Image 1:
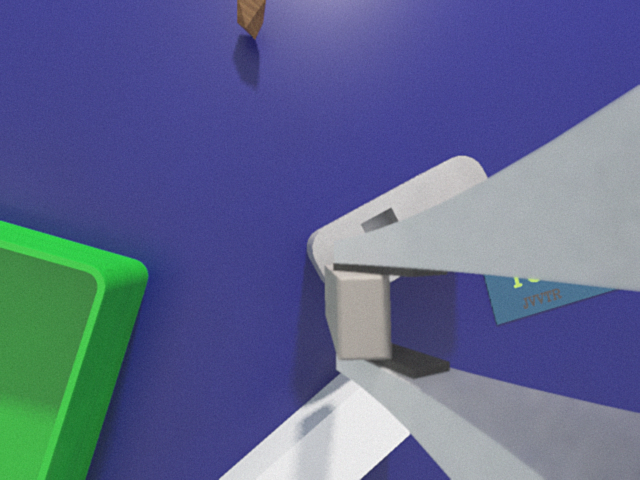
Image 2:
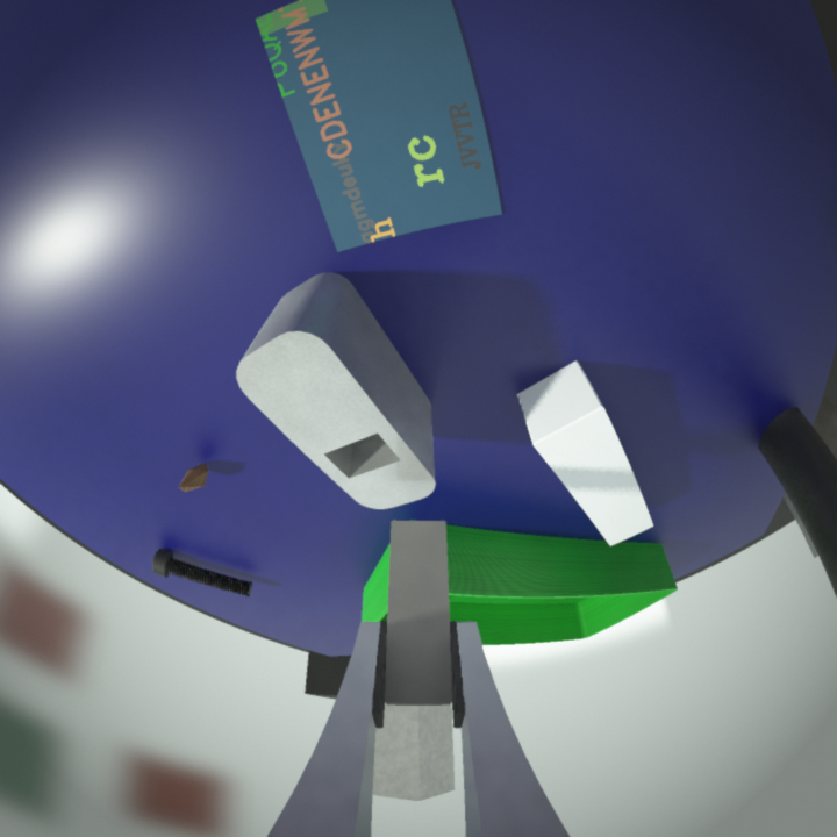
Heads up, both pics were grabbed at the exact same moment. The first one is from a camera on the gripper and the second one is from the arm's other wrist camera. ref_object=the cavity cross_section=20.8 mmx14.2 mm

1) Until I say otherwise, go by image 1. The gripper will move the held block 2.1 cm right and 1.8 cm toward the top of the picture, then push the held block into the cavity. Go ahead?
No. Swing the held block's tail end 3.1° right, pivoting on its tip. Roll it 27.4° counterclockwise, as seen from its tail end. Then make that move, and slide it straight in.
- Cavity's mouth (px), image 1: x=388, y=238
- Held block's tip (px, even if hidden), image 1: x=340, y=289
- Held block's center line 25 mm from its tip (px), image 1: x=347, y=298
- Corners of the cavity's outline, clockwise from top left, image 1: x=360, y=224, x=391, y=207, x=415, y=252, x=385, y=270
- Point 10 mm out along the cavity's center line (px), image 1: x=395, y=238
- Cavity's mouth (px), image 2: x=361, y=457
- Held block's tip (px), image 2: x=418, y=527
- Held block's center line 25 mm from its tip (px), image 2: x=418, y=597
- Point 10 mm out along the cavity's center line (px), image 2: x=359, y=482
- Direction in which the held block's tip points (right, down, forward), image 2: [0.00, -0.72, 0.69]
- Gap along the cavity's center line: 1.3 cm
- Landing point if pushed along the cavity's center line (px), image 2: x=418, y=495
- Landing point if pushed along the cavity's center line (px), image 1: x=335, y=285
